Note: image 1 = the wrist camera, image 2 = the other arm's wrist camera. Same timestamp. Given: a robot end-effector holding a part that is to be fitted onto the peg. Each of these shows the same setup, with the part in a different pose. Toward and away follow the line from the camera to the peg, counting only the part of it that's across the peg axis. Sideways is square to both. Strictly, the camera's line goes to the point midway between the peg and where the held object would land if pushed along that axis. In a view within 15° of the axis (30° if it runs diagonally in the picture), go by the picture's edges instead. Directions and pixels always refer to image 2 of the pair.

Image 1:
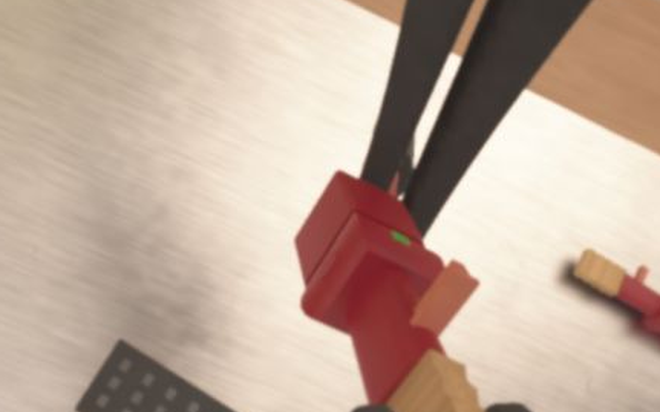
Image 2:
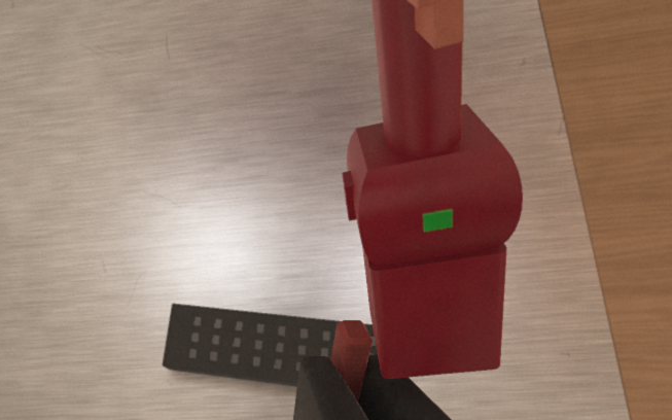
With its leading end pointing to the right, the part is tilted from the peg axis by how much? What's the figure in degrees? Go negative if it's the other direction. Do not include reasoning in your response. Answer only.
14
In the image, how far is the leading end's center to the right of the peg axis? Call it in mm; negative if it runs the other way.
11
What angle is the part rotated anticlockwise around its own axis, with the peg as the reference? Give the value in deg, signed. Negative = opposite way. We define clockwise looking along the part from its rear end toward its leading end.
-10
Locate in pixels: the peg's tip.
[355, 328]

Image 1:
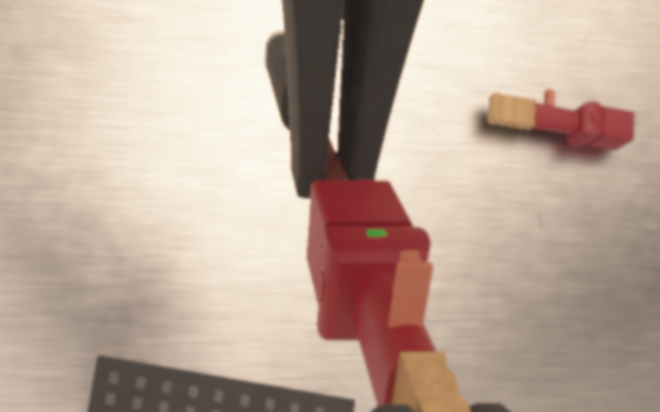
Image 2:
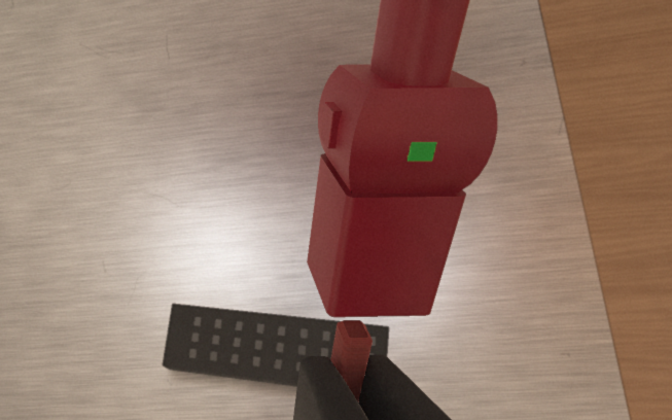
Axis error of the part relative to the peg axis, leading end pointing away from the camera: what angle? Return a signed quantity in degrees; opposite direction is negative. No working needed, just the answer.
0
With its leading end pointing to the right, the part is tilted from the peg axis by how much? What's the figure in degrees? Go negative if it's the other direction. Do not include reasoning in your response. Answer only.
0
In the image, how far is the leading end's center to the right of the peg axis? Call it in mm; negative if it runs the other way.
0
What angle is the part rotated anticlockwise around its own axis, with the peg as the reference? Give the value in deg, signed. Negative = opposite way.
0
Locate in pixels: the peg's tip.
[355, 328]

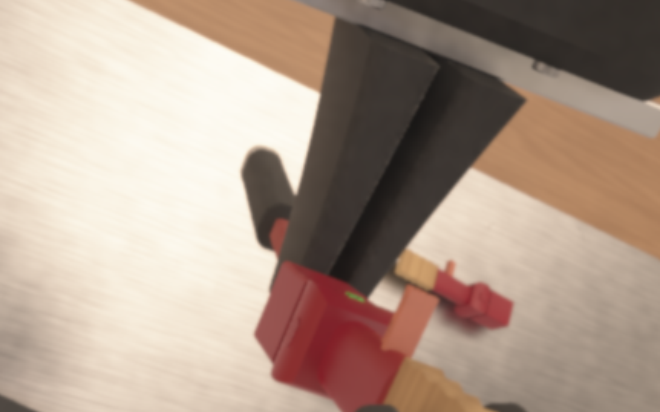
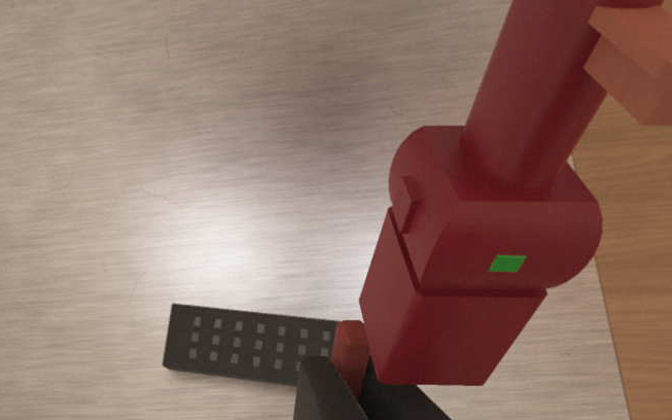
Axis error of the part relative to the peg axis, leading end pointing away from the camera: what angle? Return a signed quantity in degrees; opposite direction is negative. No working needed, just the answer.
13
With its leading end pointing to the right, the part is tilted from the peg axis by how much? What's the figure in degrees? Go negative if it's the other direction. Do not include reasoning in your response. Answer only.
-5
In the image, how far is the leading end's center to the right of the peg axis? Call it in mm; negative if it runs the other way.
9
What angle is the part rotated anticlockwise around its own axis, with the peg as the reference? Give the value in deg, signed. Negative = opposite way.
-3
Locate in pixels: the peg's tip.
[355, 328]

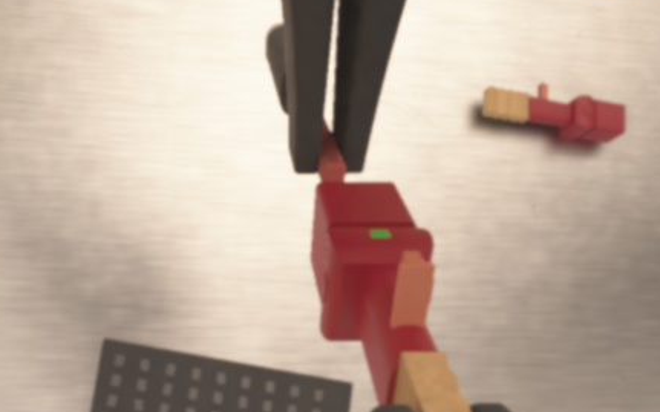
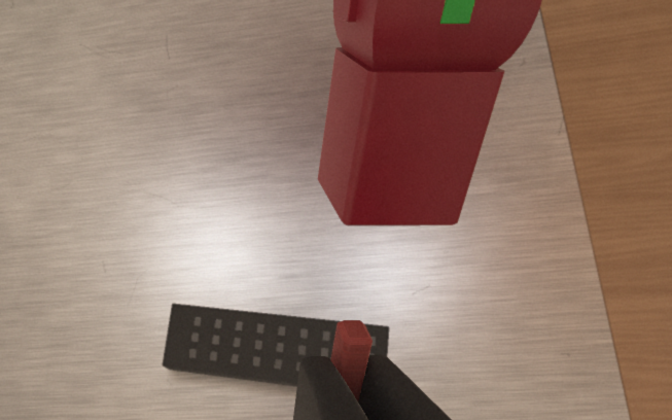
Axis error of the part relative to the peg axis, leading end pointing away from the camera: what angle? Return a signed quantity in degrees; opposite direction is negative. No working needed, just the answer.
0
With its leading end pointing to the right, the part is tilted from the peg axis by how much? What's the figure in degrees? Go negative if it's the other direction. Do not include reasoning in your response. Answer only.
-1
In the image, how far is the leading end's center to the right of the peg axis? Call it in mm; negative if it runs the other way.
0
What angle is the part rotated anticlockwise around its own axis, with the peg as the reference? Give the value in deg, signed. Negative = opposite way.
0
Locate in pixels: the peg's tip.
[355, 328]

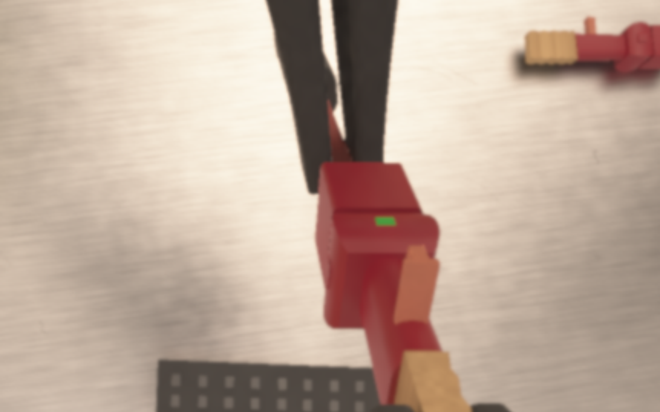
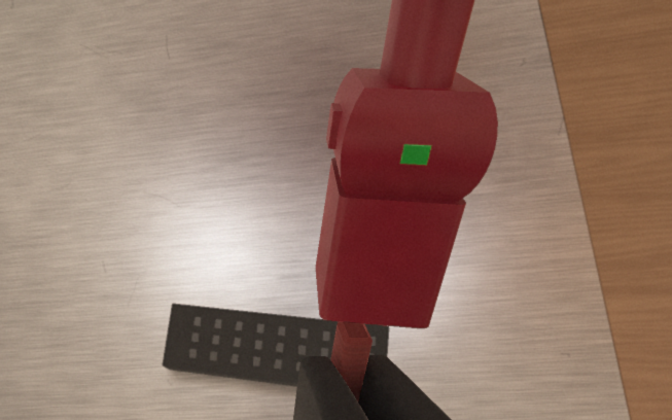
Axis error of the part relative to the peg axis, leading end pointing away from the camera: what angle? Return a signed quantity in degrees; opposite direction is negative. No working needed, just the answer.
-2
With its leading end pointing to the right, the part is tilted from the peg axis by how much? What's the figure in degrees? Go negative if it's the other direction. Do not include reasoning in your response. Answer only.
0
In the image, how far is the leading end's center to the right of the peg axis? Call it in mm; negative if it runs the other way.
1
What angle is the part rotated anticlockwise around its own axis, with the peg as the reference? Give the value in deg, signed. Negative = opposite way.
-10
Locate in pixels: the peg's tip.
[355, 328]

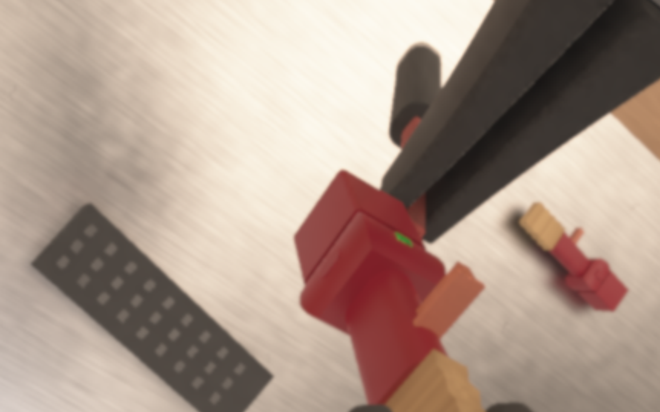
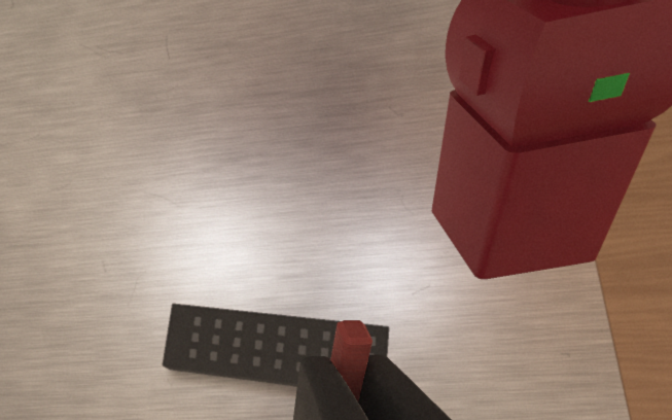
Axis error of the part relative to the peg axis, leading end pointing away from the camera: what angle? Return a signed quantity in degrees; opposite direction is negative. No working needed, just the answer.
13
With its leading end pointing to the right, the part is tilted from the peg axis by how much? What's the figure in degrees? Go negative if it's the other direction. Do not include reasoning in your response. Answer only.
4
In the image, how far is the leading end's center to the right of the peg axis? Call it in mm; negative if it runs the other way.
17
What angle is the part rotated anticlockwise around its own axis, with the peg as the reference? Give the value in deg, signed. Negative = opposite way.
1
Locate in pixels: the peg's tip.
[355, 328]
